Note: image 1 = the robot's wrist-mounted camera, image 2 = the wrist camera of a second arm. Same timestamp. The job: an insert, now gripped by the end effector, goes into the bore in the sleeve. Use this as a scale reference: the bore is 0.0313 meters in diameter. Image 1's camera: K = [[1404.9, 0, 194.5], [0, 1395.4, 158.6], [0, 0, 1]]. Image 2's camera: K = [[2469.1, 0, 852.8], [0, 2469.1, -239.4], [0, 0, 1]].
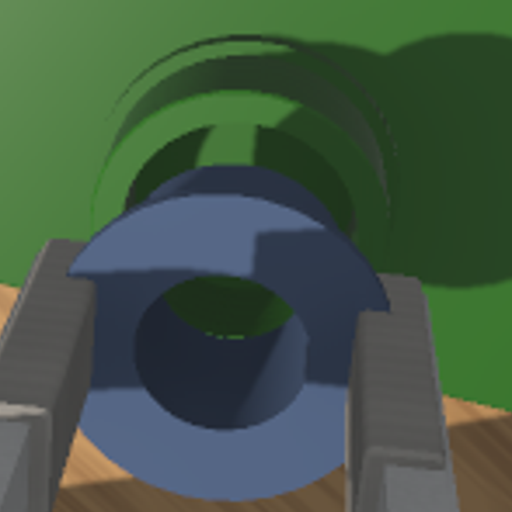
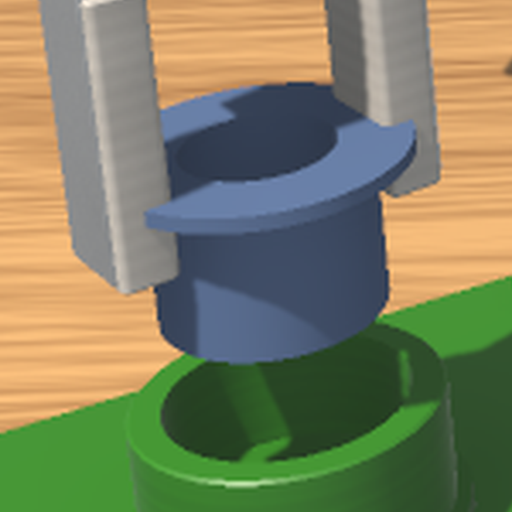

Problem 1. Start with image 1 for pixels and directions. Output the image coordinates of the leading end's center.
(233, 269)
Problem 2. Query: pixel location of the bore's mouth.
(238, 233)
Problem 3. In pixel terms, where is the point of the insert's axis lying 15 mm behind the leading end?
(225, 326)
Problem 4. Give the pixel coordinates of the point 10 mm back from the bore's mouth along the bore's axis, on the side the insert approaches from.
(233, 265)
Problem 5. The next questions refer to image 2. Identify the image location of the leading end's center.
(275, 304)
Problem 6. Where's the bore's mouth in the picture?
(287, 394)
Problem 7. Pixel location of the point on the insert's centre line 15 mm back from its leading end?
(263, 195)
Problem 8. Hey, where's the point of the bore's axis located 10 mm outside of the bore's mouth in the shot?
(279, 323)
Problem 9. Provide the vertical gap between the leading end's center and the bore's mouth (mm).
12
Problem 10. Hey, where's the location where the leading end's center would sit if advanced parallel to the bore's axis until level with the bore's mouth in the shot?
(285, 392)
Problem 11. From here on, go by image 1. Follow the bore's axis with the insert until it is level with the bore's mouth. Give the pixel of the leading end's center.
(239, 229)
